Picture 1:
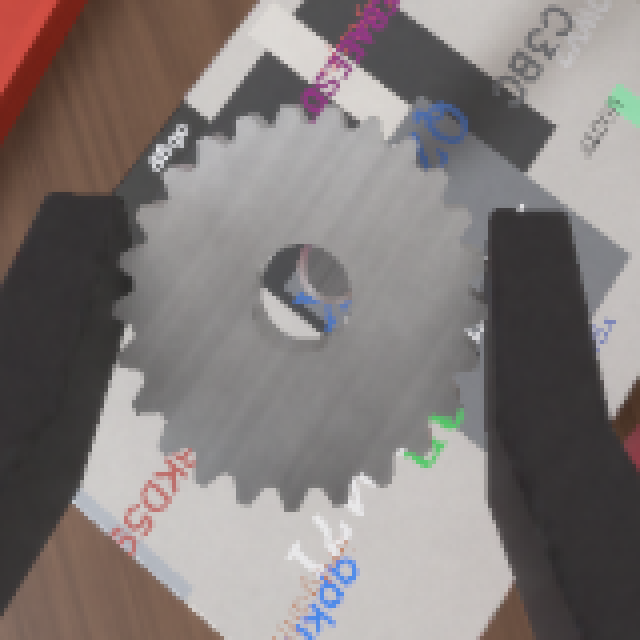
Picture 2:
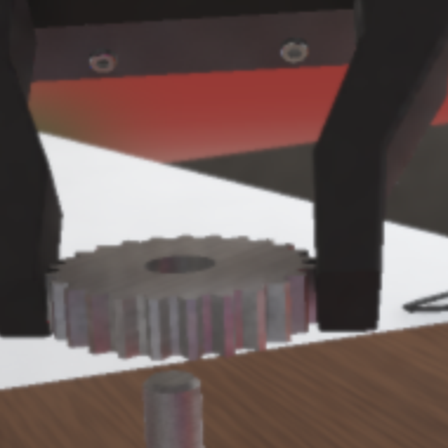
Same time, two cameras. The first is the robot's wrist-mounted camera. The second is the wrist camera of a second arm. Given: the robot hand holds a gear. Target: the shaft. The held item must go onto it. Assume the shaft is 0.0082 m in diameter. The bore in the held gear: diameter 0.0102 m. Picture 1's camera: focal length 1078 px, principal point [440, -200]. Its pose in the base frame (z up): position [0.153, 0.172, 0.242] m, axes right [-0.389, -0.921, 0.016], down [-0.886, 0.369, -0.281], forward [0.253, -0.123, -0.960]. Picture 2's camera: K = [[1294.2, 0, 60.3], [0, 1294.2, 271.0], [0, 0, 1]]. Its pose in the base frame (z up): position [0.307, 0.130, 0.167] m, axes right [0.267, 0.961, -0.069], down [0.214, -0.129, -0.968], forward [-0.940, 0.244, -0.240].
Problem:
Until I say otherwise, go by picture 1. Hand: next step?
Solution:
Shift the gear 1.9 mm right and 0.9 mm up in the image. Then push it straight on.
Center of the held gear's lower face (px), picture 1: [308, 286]
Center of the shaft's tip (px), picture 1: [333, 267]
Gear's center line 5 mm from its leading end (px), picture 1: [304, 293]
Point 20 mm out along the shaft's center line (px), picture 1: [317, 294]
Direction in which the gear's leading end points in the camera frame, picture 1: [-0.02, 0.28, 0.96]
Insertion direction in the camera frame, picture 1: [-0.02, 0.28, 0.96]
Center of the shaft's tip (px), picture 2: [171, 378]
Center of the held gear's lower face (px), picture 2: [182, 319]
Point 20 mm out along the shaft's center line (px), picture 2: [163, 240]
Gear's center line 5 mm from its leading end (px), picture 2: [180, 285]
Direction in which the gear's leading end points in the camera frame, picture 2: [0.07, 0.97, 0.24]
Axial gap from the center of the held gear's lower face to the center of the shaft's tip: 8.4 mm
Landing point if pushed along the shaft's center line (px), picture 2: [184, 375]
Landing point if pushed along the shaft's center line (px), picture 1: [316, 275]
